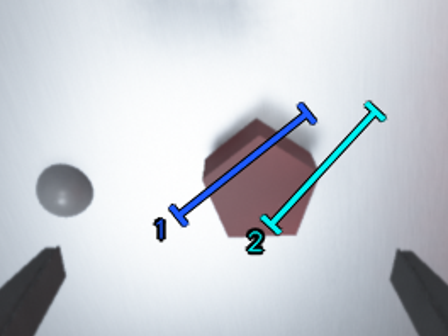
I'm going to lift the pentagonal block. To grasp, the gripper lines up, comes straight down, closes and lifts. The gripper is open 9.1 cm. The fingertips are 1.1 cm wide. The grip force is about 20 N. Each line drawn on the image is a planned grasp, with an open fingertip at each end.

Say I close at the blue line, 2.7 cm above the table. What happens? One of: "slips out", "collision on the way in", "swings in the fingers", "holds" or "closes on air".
holds
